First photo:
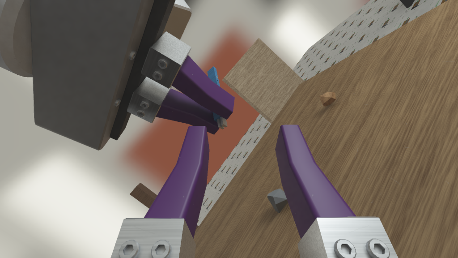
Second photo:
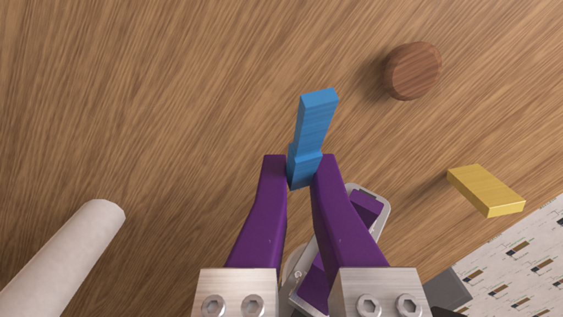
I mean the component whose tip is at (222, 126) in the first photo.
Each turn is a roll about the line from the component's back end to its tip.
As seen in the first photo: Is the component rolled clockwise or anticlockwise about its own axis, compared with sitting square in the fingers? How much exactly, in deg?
17° clockwise
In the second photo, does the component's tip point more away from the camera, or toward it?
Away
